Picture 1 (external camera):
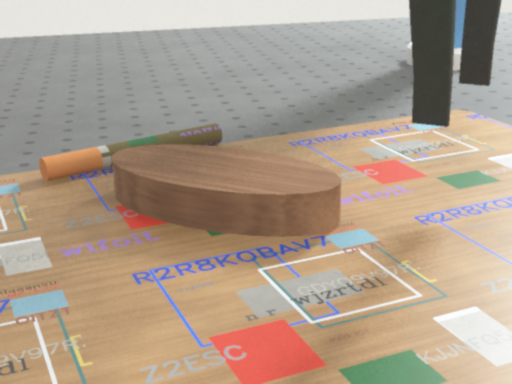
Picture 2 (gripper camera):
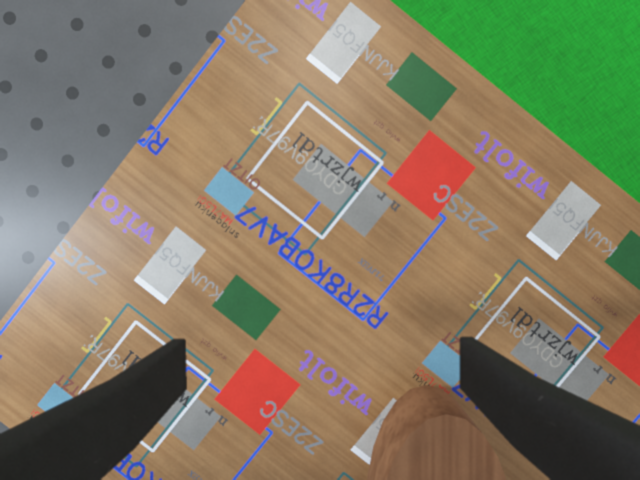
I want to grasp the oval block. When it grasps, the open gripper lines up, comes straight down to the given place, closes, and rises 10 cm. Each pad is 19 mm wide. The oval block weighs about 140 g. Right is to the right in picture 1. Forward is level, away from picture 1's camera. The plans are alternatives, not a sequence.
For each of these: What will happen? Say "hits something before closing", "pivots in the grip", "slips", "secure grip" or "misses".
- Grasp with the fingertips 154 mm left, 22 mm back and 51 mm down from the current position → hits something before closing
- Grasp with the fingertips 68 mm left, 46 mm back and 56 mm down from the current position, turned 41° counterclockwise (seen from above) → hits something before closing
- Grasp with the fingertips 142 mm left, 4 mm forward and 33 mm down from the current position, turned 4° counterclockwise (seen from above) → misses
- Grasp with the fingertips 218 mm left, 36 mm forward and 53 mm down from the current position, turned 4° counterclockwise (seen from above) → hits something before closing
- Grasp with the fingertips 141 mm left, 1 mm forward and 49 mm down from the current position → secure grip
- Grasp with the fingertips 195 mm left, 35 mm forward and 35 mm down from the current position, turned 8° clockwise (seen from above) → misses
